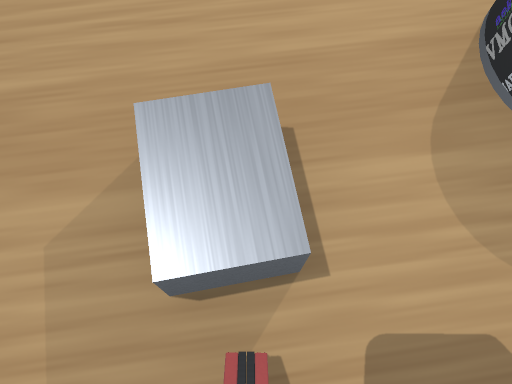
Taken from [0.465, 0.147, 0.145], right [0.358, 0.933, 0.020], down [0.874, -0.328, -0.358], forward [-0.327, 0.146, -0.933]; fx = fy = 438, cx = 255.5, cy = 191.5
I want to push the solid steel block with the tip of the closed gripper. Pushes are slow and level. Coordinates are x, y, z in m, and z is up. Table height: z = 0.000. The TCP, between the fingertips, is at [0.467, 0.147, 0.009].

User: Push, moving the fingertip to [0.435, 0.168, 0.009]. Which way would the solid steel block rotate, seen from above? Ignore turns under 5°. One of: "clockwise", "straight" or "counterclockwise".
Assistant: counterclockwise

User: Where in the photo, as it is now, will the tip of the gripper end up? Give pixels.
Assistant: [273, 241]

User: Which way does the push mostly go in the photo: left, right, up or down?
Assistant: up
